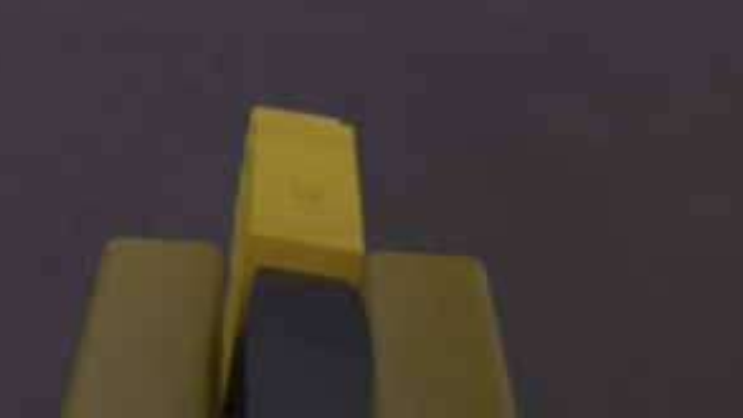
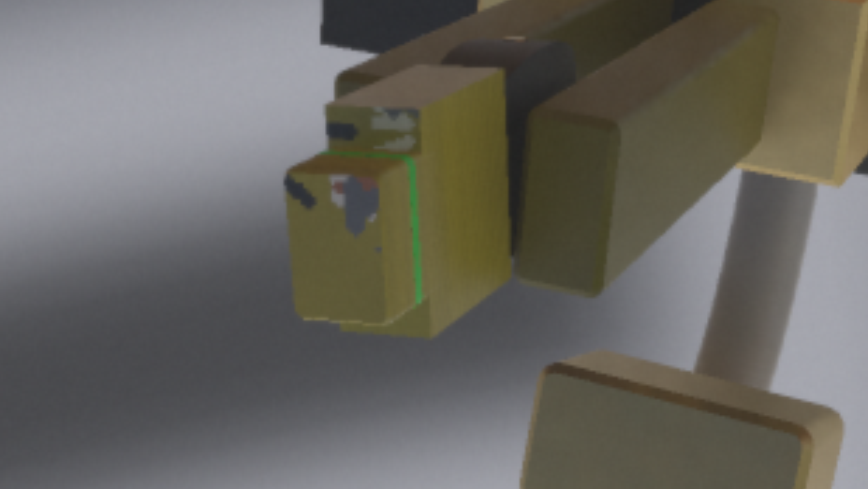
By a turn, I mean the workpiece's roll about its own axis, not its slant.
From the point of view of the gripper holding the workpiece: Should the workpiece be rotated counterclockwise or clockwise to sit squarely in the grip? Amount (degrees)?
8° counterclockwise
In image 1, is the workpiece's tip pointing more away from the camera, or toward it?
away
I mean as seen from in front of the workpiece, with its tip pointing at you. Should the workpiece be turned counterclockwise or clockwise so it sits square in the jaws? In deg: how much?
8° clockwise
